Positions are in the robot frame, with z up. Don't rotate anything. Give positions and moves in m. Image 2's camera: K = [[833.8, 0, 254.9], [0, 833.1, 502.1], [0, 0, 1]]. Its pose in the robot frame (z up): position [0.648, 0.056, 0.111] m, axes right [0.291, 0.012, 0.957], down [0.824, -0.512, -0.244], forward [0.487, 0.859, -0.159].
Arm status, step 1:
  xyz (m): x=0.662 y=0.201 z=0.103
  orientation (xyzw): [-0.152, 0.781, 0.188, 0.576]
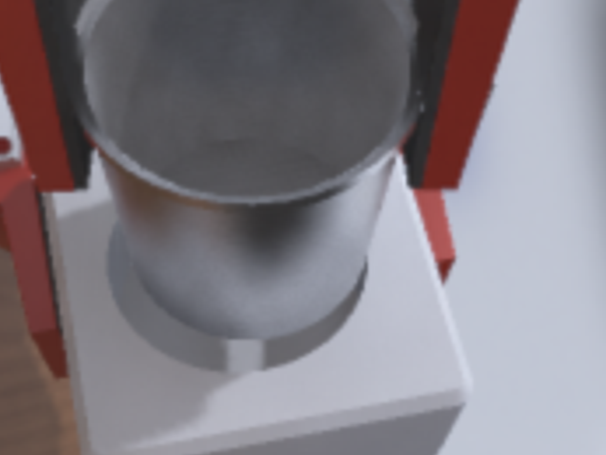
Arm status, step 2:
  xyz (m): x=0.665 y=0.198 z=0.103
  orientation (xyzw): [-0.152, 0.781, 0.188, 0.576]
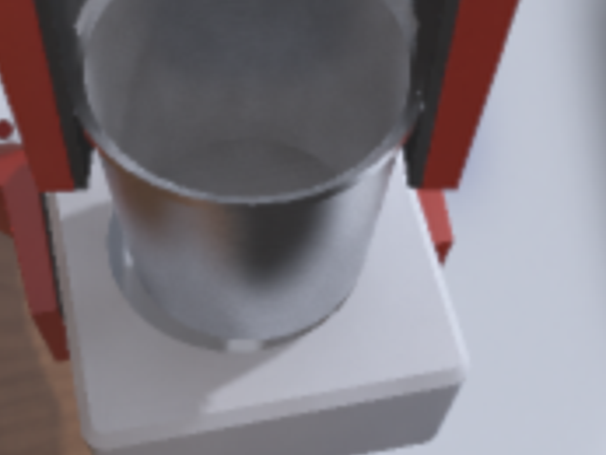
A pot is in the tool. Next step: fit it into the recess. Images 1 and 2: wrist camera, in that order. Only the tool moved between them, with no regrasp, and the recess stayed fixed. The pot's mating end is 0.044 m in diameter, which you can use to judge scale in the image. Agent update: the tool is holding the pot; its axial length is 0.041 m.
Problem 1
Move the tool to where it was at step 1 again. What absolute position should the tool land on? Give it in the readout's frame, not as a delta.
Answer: x=0.662 y=0.201 z=0.103

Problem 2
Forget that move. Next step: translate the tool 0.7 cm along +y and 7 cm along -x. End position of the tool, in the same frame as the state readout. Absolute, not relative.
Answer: x=0.595 y=0.205 z=0.103

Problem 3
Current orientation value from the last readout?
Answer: [-0.152, 0.781, 0.188, 0.576]
